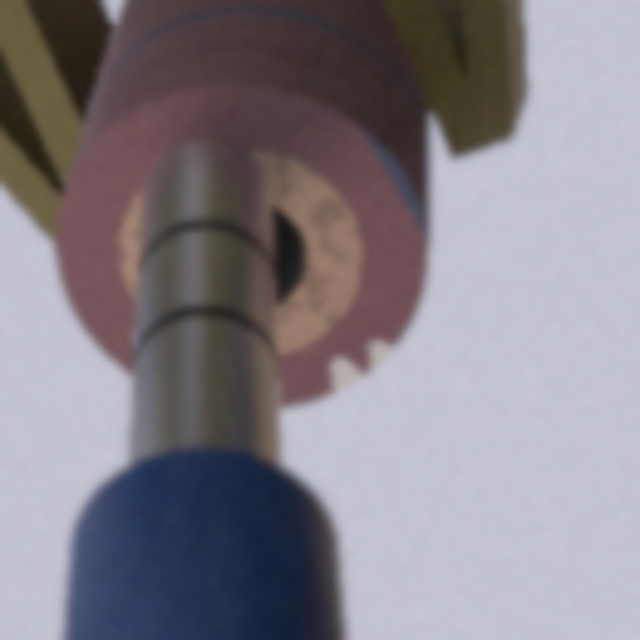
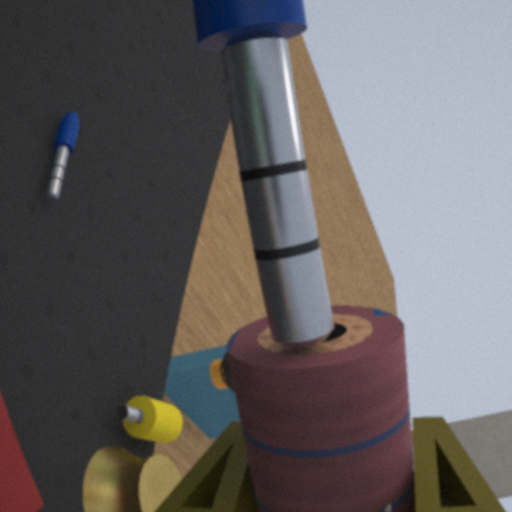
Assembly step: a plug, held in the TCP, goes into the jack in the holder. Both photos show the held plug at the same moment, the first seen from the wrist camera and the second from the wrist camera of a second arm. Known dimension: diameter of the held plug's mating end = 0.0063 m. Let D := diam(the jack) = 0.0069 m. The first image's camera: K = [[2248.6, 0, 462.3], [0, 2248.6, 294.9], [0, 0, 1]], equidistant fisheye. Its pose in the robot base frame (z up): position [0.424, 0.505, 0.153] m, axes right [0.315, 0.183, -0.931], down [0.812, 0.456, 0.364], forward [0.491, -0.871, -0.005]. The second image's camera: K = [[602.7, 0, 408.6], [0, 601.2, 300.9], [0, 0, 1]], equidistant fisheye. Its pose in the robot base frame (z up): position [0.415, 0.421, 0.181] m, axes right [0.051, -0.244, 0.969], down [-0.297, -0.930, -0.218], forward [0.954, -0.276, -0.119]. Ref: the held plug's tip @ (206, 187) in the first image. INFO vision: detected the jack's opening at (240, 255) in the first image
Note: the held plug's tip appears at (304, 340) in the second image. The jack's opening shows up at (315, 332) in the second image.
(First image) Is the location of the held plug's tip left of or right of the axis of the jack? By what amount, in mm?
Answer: Left, 2.3 mm

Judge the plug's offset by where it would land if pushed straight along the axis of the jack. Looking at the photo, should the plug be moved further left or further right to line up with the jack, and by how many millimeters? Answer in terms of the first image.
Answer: Further right, 2.3 mm
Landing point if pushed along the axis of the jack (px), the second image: (305, 348)

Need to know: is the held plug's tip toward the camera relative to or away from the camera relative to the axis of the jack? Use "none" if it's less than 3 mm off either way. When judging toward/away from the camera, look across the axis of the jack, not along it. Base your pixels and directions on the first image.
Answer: Toward

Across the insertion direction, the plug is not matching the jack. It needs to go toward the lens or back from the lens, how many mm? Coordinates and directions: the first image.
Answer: Back from the lens, 4.0 mm.
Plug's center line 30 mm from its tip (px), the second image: (252, 36)
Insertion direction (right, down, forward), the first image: [-0.01, -0.52, 0.86]

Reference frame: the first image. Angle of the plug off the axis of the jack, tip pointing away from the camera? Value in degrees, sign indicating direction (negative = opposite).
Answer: +1.1
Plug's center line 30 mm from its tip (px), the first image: (204, 557)
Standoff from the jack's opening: 0.9 mm
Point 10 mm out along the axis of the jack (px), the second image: (305, 241)
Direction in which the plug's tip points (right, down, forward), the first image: [-0.09, -0.51, 0.85]
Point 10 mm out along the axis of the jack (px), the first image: (224, 362)

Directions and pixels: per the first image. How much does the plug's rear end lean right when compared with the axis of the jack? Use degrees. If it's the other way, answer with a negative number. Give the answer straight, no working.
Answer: +4.9

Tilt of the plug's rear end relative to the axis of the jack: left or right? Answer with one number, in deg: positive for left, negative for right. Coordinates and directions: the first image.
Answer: -4.9
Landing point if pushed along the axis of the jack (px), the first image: (208, 179)
